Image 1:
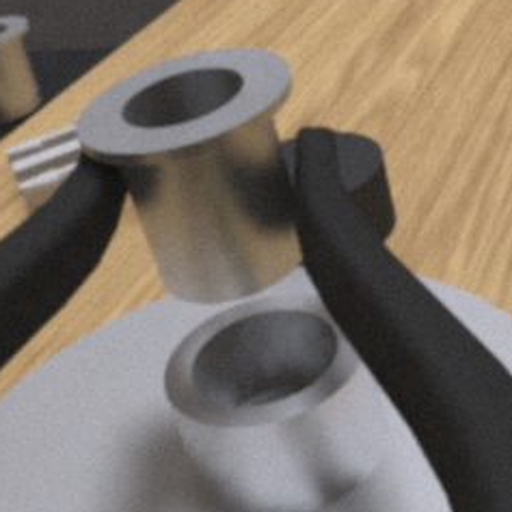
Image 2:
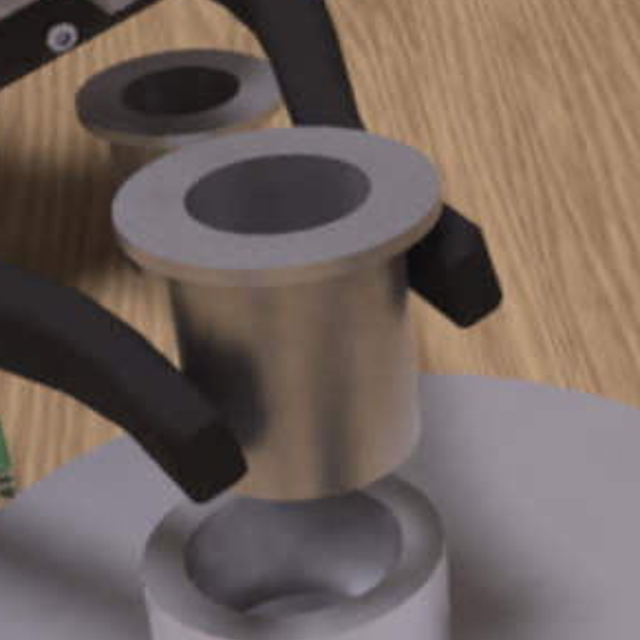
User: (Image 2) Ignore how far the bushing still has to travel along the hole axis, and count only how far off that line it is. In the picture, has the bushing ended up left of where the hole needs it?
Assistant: No

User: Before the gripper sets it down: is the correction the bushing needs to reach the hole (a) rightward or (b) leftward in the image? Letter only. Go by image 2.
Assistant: b

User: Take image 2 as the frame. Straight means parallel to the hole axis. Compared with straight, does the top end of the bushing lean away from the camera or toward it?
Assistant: away

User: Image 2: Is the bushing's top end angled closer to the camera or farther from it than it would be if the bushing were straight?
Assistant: It's angled farther from the camera.

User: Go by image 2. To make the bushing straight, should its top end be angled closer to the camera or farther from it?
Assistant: It should be angled closer to the camera.

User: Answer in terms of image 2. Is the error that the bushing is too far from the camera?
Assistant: No

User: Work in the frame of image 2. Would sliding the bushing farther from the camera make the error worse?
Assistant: No
